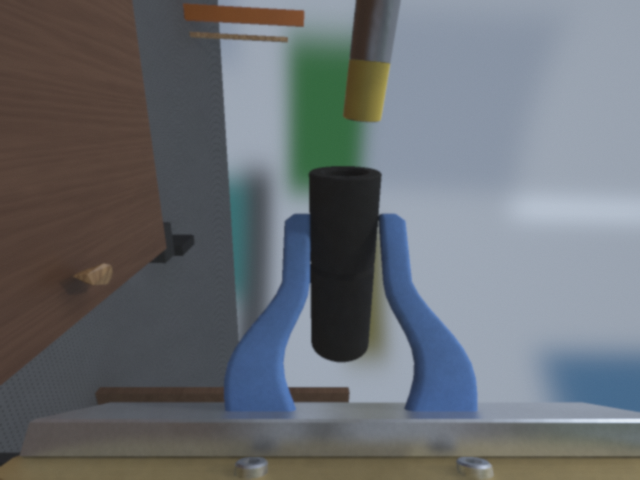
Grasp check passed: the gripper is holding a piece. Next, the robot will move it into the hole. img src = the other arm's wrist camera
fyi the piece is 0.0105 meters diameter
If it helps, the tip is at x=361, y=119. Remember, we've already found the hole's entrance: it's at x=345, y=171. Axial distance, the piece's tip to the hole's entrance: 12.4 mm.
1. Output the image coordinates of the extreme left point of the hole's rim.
x=324, y=171
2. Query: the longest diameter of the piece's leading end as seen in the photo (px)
37 px
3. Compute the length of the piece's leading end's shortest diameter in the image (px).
5 px
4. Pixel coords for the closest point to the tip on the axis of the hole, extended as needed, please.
x=346, y=120
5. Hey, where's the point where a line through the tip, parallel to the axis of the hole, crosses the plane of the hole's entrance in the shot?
x=359, y=165
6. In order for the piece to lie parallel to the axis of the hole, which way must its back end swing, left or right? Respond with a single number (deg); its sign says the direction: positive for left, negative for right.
5.3
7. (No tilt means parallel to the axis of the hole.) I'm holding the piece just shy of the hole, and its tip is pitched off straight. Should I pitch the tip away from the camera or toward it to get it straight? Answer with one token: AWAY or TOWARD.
TOWARD
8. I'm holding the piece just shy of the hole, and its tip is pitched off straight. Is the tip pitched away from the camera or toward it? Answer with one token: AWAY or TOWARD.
AWAY
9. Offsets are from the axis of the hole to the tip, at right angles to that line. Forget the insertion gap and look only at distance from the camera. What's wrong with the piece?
Too far from the camera.
